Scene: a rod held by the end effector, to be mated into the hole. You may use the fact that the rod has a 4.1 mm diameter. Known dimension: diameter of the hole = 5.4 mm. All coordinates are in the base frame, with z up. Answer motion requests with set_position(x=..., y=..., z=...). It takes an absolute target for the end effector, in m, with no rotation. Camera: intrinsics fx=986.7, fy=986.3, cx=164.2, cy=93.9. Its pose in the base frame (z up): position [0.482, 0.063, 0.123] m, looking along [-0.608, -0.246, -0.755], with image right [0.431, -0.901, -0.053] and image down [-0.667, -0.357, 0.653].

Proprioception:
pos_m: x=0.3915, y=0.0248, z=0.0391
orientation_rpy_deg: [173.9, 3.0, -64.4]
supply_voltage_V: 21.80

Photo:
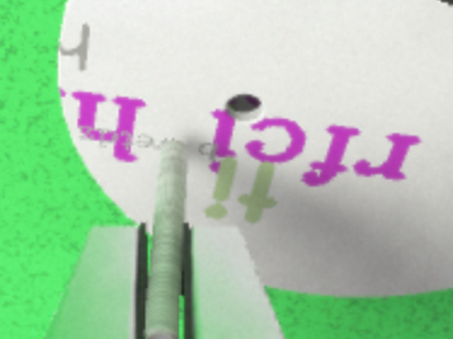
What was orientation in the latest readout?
[173.9, 3.0, -64.4]
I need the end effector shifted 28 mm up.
set_position(x=0.3915, y=0.0248, z=0.0671)
